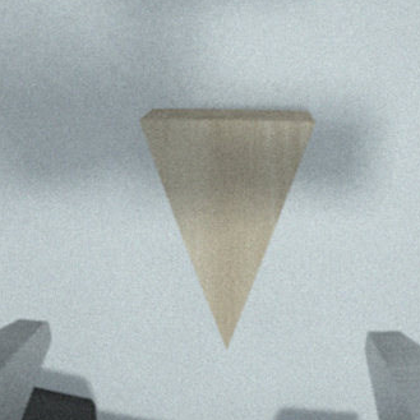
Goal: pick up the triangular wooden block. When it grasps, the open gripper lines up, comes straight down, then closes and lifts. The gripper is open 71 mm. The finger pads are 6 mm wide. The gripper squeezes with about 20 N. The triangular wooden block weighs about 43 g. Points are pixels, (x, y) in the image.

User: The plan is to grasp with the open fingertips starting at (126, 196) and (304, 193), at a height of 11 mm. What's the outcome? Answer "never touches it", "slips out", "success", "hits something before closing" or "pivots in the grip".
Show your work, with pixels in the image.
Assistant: Way in: clear.
The fingers overlap it by 13 mm from their tips.
Width at the pads: 44 mm
Once gripped, the pads press on it about 20° from head-on.
Weight: about 43 g
Center of mass: (227, 196), 0 mm horizontally from the middle of where it's gripped
The pads can hold that.
Answer: success
